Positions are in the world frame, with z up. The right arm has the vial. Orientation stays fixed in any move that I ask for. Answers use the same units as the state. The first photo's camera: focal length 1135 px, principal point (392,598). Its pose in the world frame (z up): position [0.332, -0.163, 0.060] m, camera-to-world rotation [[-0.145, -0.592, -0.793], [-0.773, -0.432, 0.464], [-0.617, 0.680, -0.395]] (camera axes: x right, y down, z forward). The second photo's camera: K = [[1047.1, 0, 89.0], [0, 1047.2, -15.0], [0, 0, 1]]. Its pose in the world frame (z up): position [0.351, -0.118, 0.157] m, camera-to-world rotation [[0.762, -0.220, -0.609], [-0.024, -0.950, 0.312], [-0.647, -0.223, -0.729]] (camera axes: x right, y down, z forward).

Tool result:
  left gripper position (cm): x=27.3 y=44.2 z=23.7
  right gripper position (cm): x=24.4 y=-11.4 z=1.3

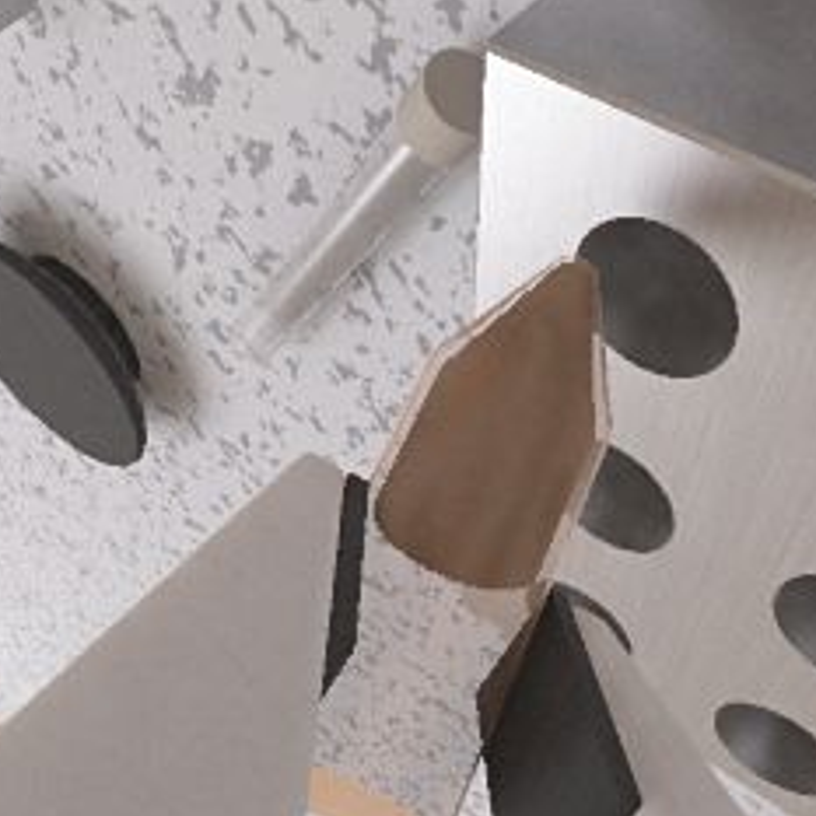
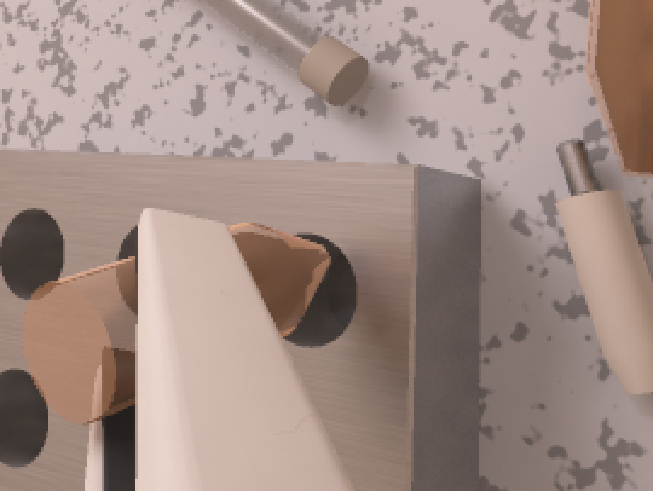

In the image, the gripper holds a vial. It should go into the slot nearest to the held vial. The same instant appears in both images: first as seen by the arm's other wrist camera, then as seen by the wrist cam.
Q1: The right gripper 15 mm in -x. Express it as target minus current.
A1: x=-1.5 y=0.0 z=0.0
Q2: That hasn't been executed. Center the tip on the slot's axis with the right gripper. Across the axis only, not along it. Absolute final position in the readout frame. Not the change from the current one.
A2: x=23.7 y=-11.9 z=1.3
